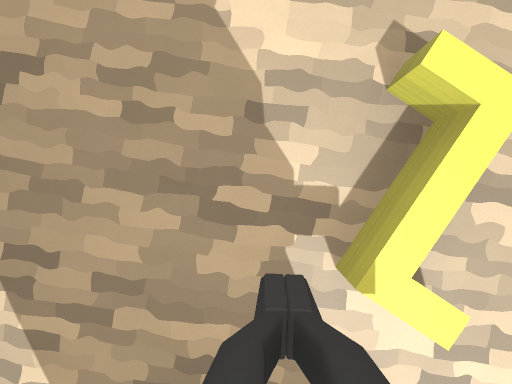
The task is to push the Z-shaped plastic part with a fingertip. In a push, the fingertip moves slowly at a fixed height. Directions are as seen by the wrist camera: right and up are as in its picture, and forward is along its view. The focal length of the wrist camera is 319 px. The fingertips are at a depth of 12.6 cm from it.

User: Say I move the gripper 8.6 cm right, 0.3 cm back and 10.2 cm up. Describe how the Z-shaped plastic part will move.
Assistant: It slides, and turns clockwise by about 20° (seen from above).
